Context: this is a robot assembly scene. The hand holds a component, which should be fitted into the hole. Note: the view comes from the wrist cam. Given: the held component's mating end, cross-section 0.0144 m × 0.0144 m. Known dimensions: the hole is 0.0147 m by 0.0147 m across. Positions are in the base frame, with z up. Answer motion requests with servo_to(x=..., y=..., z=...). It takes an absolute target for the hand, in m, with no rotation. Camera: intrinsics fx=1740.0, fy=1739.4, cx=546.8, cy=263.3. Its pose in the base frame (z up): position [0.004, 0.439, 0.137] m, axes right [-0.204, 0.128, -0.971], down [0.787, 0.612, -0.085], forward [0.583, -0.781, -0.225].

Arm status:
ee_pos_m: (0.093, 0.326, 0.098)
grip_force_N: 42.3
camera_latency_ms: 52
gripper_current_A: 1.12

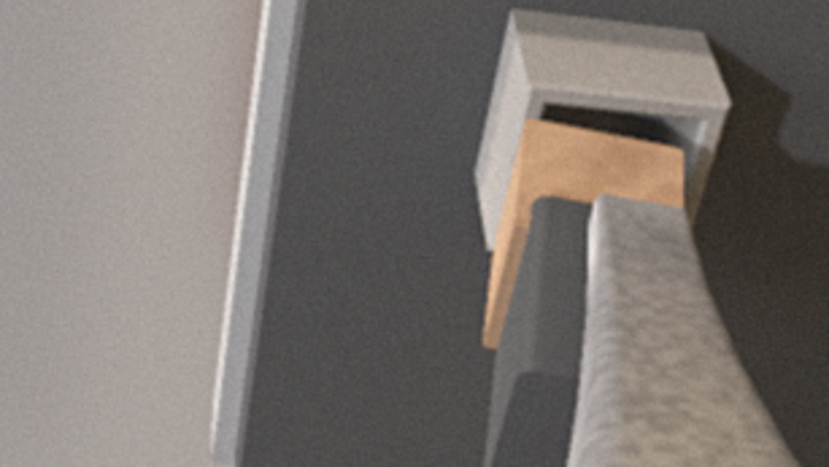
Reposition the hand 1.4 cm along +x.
servo_to(x=0.107, y=0.326, z=0.098)

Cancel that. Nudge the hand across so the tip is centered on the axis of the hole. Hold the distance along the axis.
servo_to(x=0.093, y=0.326, z=0.096)
